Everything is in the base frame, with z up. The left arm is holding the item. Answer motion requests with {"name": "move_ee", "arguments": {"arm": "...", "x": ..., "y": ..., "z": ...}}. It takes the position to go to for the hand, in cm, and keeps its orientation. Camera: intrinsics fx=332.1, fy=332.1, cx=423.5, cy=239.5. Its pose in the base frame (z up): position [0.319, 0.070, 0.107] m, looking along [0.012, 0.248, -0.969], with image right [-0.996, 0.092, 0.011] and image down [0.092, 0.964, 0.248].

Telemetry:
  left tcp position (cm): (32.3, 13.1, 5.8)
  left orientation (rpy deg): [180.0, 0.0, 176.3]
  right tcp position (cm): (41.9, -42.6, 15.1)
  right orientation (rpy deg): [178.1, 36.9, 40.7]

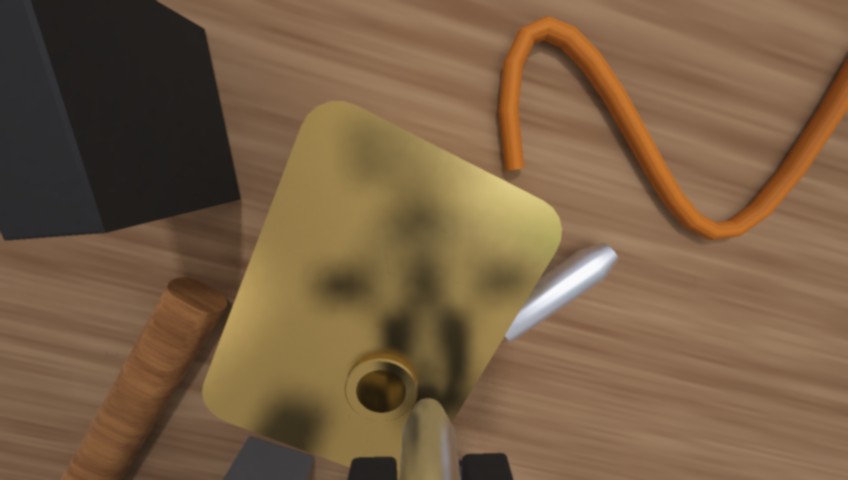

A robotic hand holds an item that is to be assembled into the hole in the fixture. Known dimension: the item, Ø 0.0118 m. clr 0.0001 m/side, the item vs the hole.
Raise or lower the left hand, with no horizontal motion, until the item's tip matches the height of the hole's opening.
{"name": "move_ee", "arguments": {"arm": "left", "x": 32.3, "y": 13.1, "z": 5.8}}
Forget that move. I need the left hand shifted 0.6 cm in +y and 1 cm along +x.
{"name": "move_ee", "arguments": {"arm": "left", "x": 33.3, "y": 13.7, "z": 5.8}}
